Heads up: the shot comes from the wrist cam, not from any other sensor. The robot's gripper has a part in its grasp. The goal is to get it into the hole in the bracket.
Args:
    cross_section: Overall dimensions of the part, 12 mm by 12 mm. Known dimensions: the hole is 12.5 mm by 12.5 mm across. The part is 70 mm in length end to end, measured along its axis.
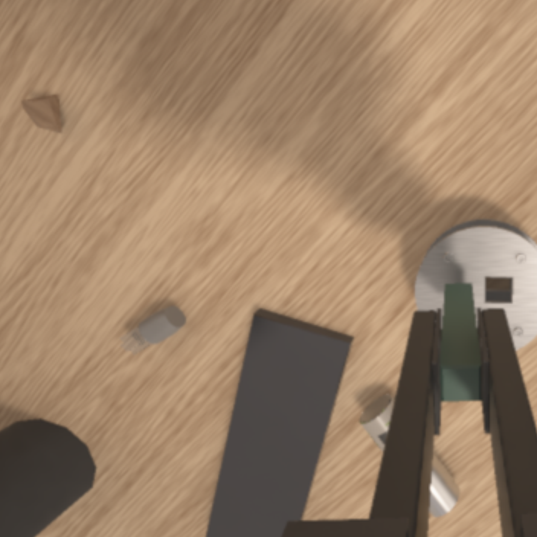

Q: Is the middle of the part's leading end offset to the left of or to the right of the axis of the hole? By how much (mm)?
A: Left, 18 mm
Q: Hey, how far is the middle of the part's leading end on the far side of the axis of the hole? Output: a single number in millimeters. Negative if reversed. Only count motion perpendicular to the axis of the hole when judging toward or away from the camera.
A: -1
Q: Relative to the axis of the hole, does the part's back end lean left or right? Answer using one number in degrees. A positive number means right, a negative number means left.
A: 3
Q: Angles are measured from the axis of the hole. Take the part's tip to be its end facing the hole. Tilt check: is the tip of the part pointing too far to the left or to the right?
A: left
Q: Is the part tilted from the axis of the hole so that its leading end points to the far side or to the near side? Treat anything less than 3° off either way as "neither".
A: neither
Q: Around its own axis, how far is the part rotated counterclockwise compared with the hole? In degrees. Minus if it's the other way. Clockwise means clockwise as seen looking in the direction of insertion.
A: 2
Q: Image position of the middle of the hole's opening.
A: [498, 290]
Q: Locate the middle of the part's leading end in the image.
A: [458, 295]
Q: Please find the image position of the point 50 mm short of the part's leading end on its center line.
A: [460, 351]
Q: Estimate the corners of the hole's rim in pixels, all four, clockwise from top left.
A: [485, 277], [512, 277], [511, 303], [484, 302]
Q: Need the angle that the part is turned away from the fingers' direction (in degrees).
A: 0°
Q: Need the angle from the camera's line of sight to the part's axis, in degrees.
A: 22°
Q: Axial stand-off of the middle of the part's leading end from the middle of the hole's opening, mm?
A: 9 mm
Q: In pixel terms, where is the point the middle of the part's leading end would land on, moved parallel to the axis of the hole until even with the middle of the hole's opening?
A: [459, 288]
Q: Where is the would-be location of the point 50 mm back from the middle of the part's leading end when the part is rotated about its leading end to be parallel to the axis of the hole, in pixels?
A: [451, 352]
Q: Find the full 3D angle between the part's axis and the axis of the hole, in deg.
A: 3°
